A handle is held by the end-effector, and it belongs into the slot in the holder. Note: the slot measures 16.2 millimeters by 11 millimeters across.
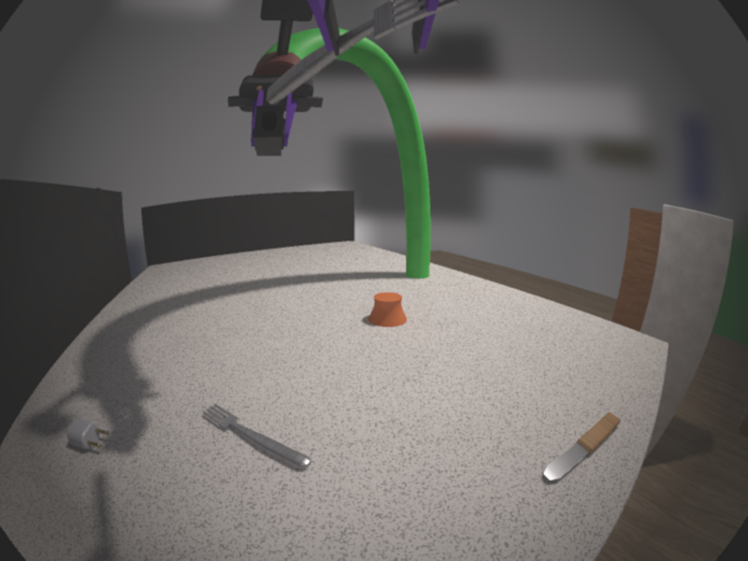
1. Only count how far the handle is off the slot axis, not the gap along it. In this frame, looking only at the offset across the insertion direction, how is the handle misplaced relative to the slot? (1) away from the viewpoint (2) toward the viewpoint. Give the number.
1
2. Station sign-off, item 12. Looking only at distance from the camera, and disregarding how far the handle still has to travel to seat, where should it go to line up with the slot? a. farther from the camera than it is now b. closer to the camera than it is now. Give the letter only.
b
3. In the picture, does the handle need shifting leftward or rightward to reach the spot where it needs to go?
It needs shifting leftward.
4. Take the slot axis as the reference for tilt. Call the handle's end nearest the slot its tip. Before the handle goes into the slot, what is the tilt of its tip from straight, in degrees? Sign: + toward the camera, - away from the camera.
-5°
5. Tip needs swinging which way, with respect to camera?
Toward the camera.
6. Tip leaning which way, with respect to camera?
Away from the camera.
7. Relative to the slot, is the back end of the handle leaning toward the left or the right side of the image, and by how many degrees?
Toward the right side, 28 degrees
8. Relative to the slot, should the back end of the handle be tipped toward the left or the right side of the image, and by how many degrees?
Toward the left side, 28 degrees
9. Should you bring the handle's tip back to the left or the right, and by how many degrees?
The right, 28°
